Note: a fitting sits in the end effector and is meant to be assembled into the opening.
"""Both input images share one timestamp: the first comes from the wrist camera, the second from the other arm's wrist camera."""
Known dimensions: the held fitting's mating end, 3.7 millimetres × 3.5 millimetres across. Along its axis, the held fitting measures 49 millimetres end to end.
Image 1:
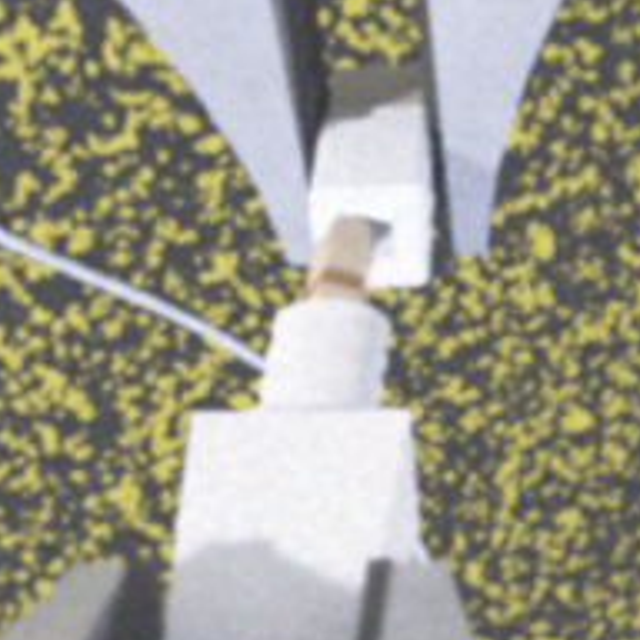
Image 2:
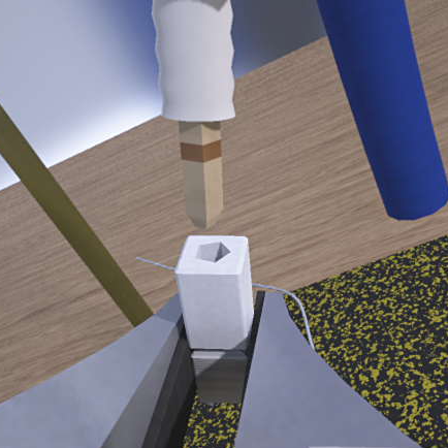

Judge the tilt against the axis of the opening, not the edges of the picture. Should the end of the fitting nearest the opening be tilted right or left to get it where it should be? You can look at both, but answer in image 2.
right
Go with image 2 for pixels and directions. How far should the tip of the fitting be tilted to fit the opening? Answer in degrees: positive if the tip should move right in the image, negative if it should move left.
+3.9°
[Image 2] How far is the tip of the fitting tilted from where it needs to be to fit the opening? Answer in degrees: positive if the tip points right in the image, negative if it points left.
-3.9°
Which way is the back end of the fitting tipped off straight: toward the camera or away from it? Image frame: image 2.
The back end is tipped away from the camera.
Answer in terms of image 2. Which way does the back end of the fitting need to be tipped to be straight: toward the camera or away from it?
The back end needs to be tipped toward the camera.
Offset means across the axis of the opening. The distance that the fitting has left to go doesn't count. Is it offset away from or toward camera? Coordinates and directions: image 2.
Toward
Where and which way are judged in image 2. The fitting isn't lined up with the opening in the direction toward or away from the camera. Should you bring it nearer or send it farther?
Farther
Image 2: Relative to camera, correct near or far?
Far
